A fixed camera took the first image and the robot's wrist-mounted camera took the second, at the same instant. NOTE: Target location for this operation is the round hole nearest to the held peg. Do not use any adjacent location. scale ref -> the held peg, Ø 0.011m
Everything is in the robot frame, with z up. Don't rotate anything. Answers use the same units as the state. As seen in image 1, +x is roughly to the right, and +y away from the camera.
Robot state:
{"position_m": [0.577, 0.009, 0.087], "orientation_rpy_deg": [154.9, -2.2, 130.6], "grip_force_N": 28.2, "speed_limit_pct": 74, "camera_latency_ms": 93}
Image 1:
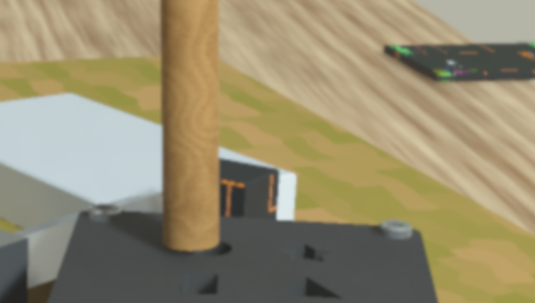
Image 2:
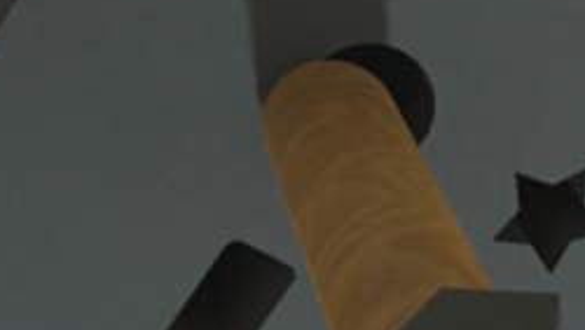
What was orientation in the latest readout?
[154.9, -2.2, 130.6]
